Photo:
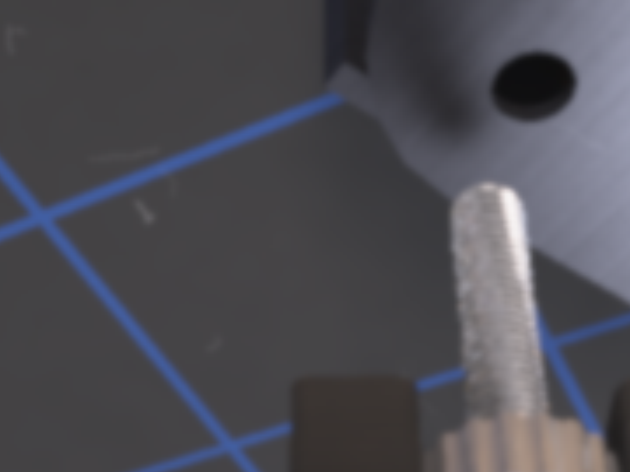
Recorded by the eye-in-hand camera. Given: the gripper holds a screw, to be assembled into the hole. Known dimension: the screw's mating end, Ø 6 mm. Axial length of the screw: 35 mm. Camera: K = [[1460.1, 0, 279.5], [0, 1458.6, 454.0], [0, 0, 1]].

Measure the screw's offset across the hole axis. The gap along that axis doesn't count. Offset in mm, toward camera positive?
-7.0 mm
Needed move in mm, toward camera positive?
7.0 mm
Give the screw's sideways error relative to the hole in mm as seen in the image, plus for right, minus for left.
-5.1 mm
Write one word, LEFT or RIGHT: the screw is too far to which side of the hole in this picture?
LEFT
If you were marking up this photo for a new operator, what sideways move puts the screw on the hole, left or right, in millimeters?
Right, 5.1 mm
